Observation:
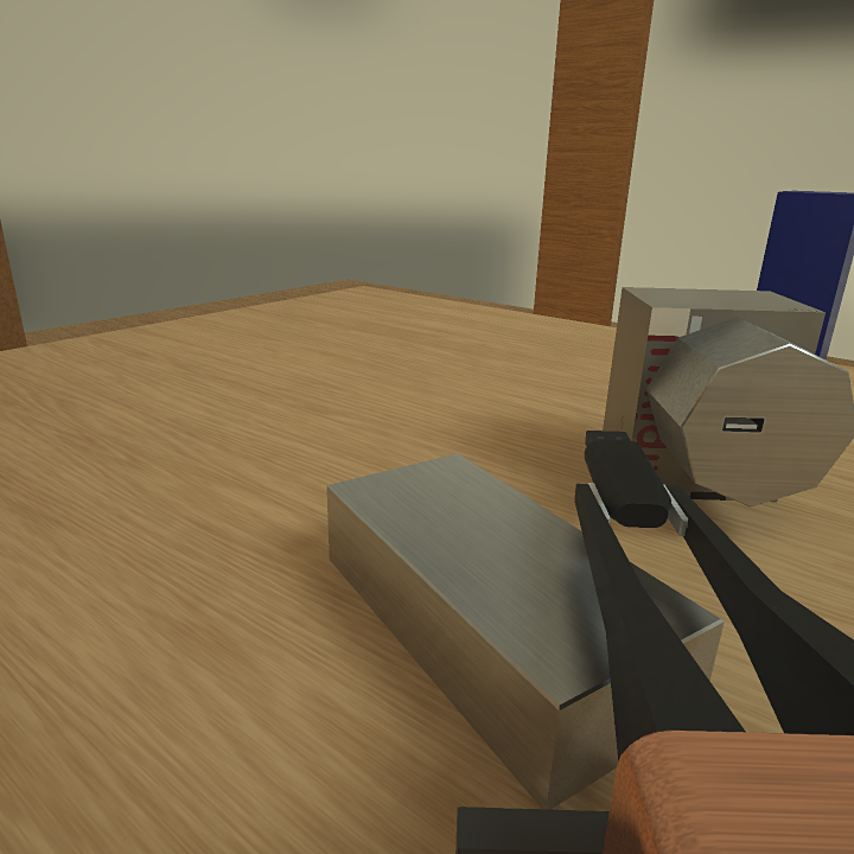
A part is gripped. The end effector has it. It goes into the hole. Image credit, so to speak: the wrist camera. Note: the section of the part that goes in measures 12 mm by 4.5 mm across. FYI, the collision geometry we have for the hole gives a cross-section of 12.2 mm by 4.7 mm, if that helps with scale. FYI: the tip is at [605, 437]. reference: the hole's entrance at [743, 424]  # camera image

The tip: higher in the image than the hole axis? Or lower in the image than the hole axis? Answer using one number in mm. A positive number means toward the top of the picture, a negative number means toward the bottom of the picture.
-2.1
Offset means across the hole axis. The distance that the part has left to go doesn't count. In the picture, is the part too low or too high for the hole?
It's too low in the picture.
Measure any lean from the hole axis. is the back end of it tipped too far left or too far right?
left
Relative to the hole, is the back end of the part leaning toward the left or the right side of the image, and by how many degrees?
Toward the left side, 2 degrees
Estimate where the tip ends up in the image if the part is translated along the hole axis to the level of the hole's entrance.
[600, 429]
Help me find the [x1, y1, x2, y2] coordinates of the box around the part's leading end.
[584, 430, 626, 444]
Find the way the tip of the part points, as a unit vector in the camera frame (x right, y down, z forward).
[0.07, -0.38, 0.92]
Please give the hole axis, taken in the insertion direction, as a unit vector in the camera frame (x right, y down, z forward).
[0.03, -0.37, 0.93]
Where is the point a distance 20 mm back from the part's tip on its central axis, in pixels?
[618, 465]
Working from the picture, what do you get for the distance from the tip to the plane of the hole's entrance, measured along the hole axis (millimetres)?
6.6
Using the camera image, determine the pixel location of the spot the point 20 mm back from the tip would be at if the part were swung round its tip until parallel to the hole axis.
[621, 465]
